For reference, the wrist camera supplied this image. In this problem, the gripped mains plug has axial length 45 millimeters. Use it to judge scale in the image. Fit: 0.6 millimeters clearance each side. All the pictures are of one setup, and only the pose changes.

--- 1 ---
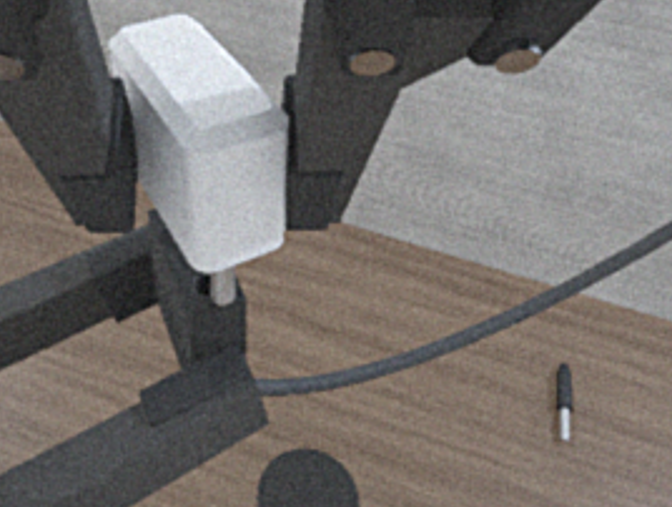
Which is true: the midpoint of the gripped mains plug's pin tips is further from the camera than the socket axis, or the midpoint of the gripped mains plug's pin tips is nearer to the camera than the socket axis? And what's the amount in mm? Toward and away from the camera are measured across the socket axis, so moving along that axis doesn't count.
5.3 mm nearer

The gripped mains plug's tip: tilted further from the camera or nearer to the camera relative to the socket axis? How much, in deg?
0°

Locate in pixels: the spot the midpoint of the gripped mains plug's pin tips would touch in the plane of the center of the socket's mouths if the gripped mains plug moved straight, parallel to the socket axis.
(202, 269)

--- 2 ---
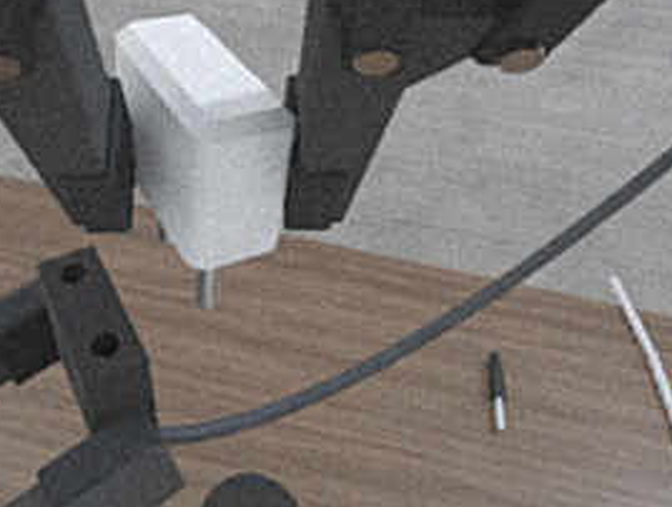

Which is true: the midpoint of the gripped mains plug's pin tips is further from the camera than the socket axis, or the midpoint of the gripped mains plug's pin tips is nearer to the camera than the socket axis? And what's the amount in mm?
5.0 mm further

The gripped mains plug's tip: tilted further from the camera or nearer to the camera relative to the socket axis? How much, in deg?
2° nearer

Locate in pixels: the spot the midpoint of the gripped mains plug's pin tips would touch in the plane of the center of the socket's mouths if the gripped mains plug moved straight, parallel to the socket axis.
(185, 269)

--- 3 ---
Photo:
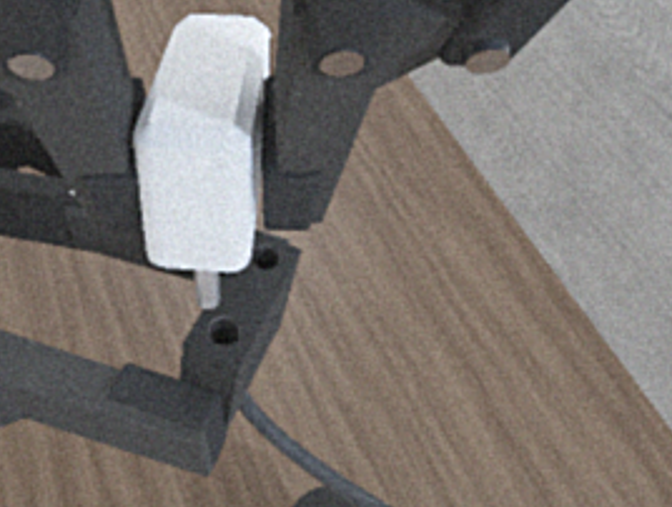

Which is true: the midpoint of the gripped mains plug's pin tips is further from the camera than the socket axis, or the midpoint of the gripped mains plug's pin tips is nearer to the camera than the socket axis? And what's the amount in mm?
2.7 mm further

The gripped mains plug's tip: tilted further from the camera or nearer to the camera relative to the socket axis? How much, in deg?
9° nearer

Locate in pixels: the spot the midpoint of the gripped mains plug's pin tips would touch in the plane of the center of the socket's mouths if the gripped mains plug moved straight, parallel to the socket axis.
(213, 275)

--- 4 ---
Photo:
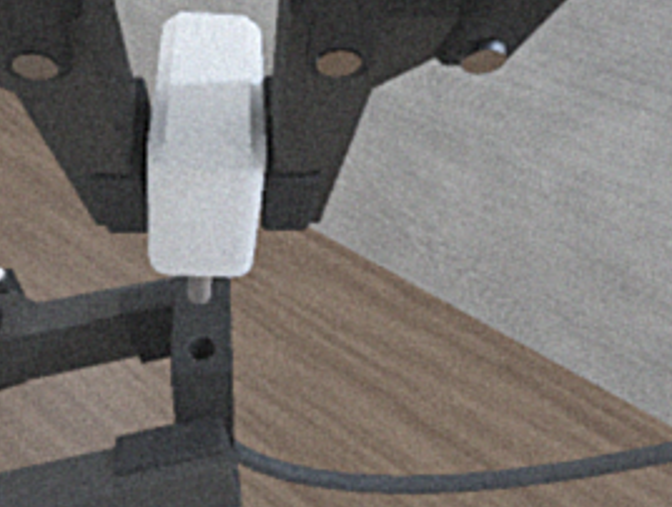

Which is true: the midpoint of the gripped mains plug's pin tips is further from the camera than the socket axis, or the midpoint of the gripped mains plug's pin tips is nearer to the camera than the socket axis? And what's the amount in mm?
3.7 mm further

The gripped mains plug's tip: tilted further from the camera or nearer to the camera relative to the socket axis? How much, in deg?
10° further

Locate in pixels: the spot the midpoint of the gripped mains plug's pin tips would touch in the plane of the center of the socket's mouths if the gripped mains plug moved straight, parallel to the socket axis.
(202, 297)

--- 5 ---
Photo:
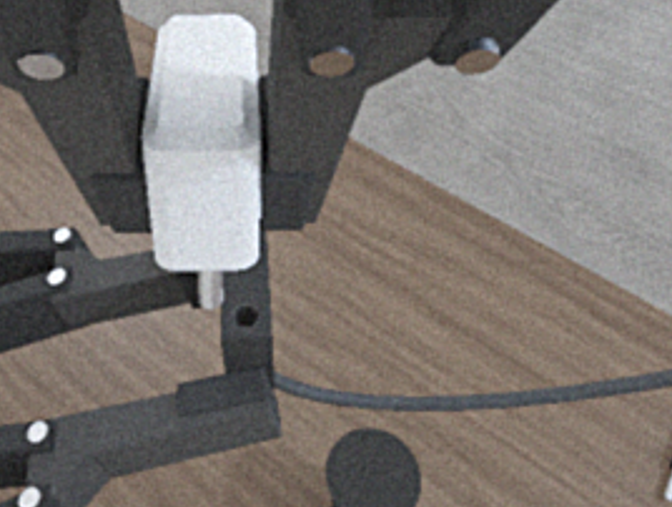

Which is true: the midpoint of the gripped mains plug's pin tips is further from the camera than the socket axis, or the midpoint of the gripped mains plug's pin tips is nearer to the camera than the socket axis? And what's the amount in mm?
14.5 mm nearer

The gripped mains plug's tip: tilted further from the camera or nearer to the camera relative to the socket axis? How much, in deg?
6° nearer

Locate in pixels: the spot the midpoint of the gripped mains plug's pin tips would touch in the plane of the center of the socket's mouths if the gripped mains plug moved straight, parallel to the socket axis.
(221, 337)

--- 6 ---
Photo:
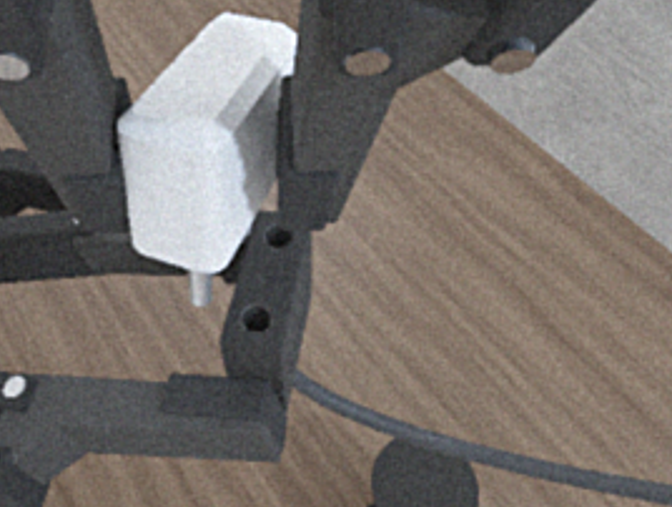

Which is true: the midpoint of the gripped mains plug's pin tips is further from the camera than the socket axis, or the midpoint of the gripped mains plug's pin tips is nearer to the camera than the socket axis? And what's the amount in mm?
2.7 mm further

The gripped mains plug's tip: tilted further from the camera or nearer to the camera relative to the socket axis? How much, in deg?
10° nearer

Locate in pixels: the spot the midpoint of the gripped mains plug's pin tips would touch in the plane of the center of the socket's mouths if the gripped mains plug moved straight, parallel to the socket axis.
(222, 270)
